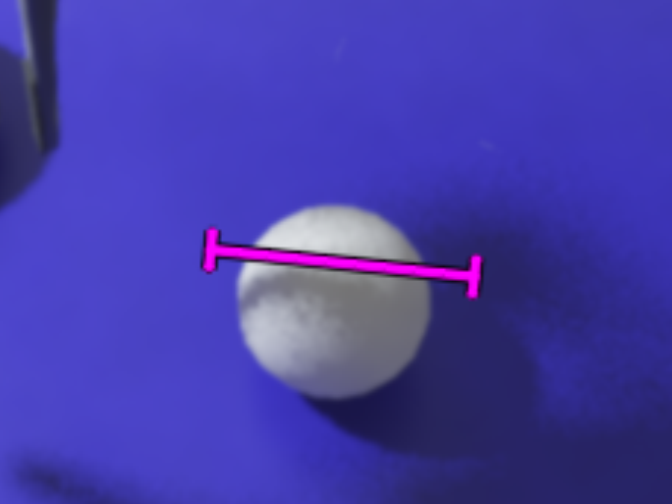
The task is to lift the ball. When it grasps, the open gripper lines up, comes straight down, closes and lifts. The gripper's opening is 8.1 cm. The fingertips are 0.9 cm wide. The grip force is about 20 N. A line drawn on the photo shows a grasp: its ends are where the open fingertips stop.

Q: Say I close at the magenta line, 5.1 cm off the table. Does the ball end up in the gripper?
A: No
